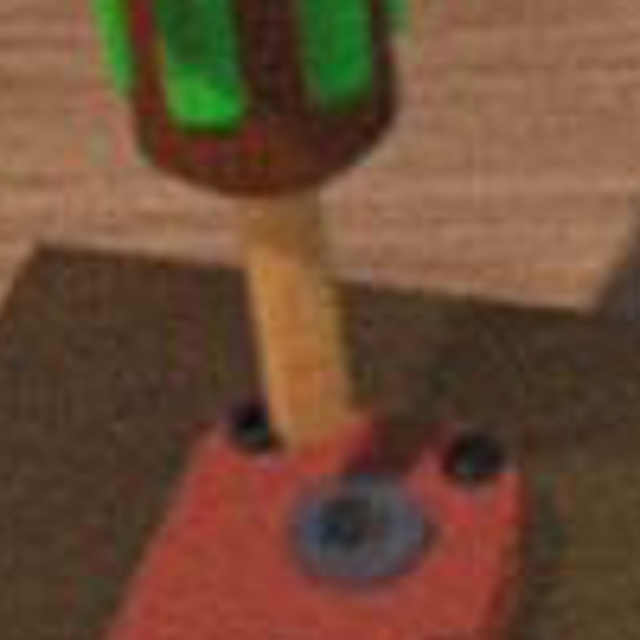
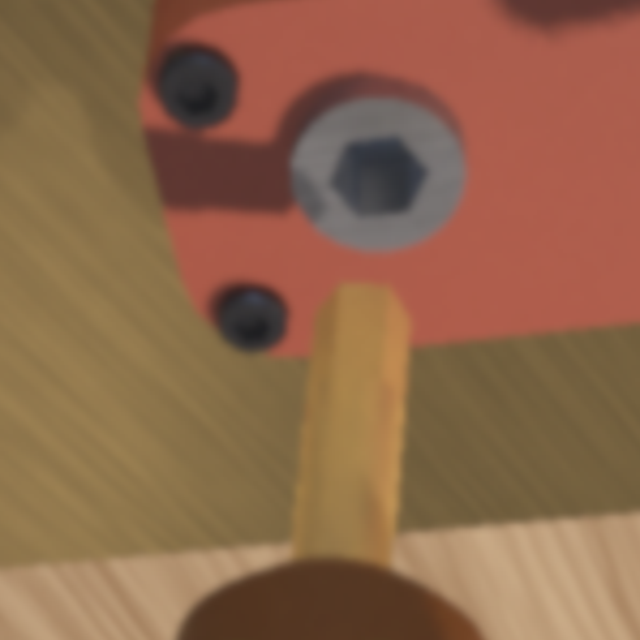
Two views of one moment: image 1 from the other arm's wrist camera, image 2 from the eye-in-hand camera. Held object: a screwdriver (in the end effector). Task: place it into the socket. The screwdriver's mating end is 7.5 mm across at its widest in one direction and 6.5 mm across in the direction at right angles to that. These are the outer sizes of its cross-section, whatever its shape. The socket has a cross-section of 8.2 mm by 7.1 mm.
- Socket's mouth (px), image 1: (354,522)
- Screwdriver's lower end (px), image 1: (313,424)
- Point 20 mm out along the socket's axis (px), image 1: (344,363)
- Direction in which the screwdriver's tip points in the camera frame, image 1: [0.11, 0.80, 0.58]
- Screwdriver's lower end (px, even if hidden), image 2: (363,311)
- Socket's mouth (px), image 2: (378,177)
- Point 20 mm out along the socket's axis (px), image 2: (370,353)
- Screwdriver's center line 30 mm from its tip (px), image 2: (335,623)
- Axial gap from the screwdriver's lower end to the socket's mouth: 0.0106 m
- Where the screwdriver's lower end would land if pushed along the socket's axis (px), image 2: (367,221)
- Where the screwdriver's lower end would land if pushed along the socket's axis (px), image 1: (319,506)
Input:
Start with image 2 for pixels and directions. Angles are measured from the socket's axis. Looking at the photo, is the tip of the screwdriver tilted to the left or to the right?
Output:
To the right.
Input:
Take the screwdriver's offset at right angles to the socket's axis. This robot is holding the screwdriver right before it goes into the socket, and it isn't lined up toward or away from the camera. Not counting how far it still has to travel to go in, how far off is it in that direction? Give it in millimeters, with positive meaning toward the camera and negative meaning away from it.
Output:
-4.1 mm
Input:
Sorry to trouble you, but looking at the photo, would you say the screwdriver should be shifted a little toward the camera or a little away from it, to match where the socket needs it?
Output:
toward
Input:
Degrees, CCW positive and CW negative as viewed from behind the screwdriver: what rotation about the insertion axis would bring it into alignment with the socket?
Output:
12°
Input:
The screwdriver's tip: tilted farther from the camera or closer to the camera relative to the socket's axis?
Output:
Closer
